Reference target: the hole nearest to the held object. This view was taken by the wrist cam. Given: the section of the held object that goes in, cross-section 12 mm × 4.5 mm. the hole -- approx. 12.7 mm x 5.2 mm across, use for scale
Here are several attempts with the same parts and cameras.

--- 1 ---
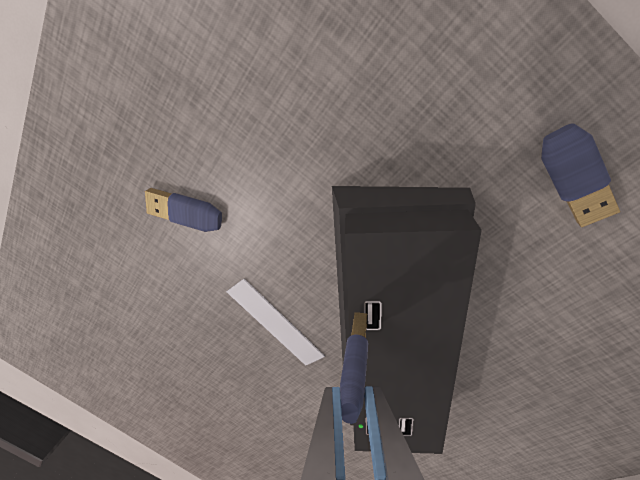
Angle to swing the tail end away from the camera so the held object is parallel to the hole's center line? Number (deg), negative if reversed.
1
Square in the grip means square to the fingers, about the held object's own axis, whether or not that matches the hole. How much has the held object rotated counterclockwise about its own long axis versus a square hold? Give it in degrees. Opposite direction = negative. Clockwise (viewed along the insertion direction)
0
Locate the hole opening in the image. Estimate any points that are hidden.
(372, 315)
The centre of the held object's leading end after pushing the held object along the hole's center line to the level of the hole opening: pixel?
(360, 320)
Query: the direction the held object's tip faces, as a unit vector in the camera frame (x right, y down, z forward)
[0.18, -0.49, 0.85]

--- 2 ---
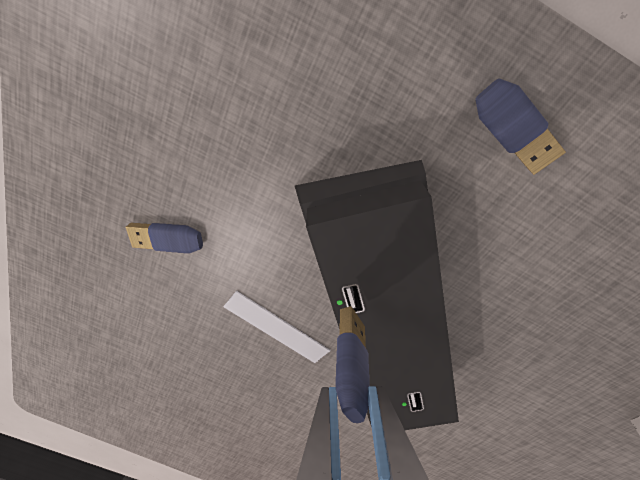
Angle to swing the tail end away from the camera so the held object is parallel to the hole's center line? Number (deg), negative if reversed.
-6
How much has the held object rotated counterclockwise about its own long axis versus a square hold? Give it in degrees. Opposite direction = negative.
27
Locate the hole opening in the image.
(353, 299)
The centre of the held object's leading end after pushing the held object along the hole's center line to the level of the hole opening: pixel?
(350, 301)
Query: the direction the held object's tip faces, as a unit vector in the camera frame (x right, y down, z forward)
[0.07, -0.59, 0.80]

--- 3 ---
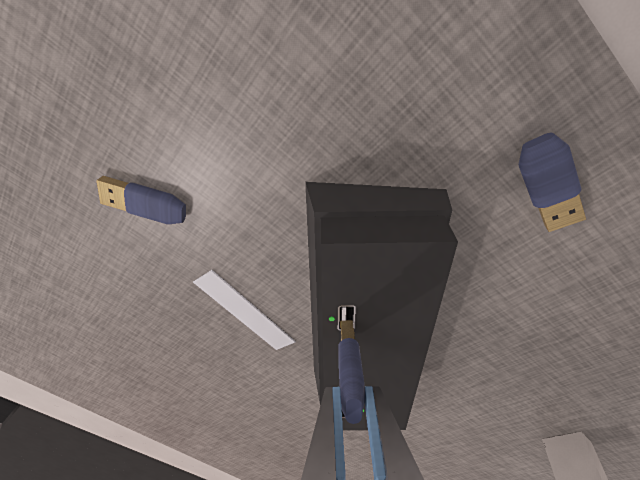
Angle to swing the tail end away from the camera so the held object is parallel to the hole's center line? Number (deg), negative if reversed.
17
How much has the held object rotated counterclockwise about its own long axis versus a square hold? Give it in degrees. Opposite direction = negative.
1
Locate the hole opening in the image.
(346, 318)
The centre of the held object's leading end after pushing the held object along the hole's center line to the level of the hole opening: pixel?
(346, 328)
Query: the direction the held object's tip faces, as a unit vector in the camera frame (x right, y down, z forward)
[0.02, -0.35, 0.94]

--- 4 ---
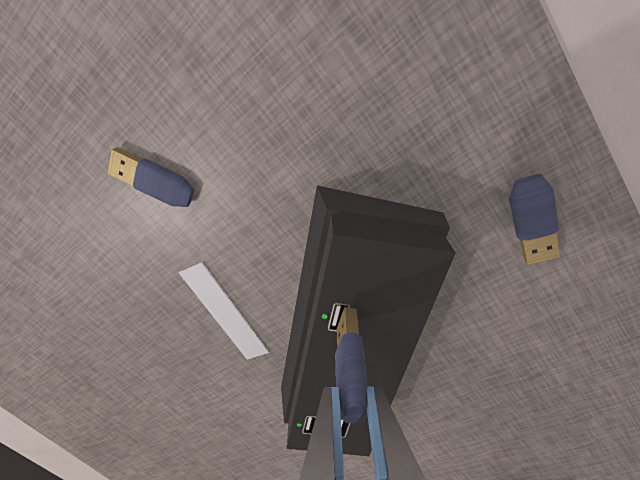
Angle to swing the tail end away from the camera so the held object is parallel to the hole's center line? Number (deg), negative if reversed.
-5
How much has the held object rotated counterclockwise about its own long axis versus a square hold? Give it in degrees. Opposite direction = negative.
-13
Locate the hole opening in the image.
(338, 317)
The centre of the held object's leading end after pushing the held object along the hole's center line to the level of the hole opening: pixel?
(345, 311)
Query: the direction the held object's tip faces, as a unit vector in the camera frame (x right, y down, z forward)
[0.01, -0.57, 0.82]

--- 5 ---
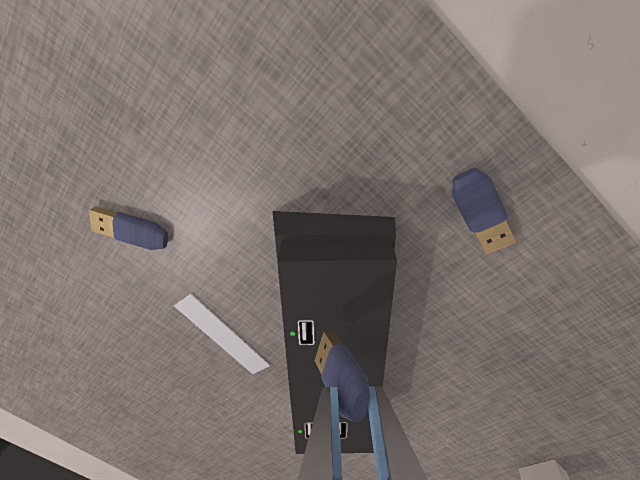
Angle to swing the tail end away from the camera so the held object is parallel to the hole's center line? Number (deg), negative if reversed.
20
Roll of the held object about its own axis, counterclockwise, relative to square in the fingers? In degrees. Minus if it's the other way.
-18
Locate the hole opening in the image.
(306, 332)
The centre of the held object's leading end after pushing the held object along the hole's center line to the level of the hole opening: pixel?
(324, 326)
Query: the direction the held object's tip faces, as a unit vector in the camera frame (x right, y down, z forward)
[-0.27, -0.18, 0.95]
